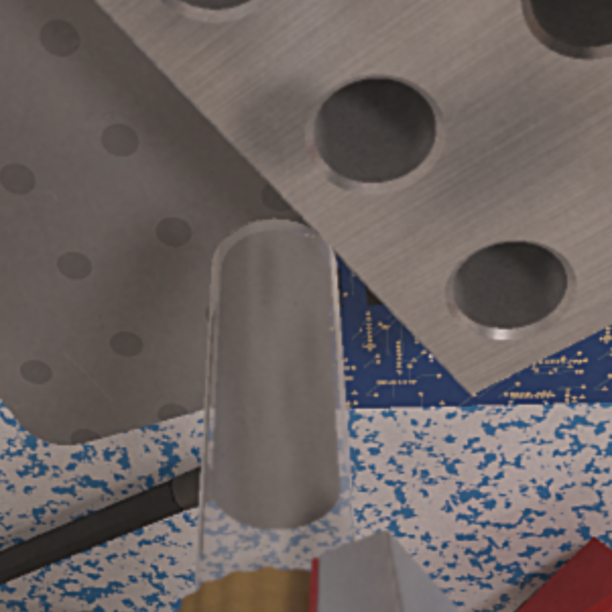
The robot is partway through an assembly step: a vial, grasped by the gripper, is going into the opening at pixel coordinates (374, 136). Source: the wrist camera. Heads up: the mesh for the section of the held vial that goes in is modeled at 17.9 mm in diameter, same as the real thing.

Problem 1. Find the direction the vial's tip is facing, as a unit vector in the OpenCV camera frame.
[0.05, -0.65, 0.76]
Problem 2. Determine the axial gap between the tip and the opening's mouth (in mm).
19.0 mm
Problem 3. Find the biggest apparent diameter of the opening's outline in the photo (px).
124 px
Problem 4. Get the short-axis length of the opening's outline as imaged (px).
105 px
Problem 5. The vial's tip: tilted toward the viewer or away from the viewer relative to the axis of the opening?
Toward
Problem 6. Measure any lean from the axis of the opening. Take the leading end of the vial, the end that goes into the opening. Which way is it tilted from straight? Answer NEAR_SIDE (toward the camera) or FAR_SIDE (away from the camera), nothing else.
NEAR_SIDE
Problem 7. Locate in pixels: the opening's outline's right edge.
[437, 136]
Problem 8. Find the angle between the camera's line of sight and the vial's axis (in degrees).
40 degrees
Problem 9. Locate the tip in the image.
[273, 263]
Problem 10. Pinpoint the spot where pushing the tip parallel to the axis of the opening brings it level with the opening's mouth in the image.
[278, 190]
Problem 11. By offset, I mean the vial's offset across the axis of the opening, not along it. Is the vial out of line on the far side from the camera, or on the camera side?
On the far side from the camera, 9.8 mm.
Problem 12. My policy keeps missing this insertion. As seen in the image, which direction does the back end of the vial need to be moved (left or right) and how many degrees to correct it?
Left, 3 degrees
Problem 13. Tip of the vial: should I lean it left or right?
Right.
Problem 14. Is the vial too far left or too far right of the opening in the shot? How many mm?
Left, 14.5 mm
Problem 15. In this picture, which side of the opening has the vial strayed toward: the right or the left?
It has strayed toward the left.
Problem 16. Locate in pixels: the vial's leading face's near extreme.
[272, 219]
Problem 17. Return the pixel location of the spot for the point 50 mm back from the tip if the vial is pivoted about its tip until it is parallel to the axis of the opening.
[255, 536]
